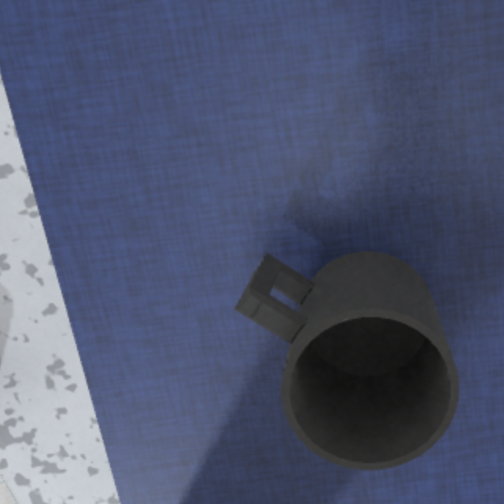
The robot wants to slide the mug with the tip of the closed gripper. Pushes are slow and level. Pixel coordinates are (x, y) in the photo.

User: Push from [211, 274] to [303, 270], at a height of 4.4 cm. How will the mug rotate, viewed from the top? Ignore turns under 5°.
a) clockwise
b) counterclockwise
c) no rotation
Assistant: a
